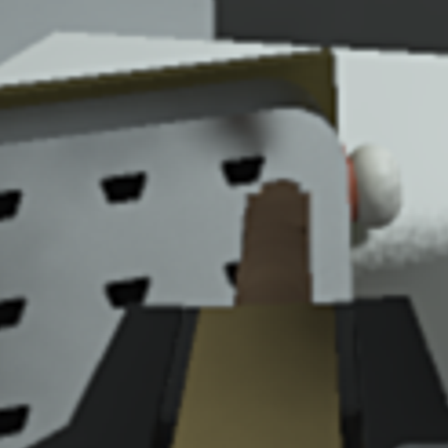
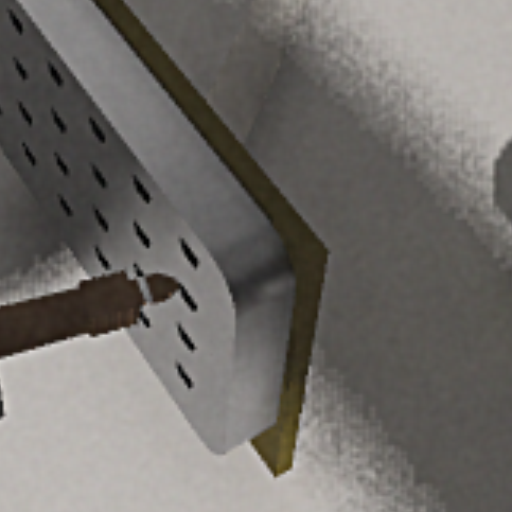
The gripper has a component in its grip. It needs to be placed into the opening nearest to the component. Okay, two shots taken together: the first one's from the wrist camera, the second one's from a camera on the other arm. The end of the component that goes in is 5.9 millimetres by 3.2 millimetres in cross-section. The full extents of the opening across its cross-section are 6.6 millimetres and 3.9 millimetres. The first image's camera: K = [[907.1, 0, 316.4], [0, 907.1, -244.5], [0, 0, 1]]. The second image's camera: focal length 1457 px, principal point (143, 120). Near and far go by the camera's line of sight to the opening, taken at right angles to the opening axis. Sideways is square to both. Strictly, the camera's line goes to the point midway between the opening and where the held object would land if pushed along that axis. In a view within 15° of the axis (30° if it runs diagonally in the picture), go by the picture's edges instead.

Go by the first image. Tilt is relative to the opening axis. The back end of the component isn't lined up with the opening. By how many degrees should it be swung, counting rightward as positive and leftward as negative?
+12°
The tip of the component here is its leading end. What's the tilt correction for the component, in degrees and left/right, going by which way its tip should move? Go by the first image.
12° left
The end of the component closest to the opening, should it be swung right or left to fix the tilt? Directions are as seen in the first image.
It should be swung left.
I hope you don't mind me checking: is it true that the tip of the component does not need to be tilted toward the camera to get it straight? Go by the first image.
No
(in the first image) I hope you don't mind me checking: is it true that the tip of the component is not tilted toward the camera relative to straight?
Yes
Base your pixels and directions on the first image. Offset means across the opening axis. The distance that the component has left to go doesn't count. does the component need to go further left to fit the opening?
yes
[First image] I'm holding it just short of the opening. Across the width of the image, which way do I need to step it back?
To the left.
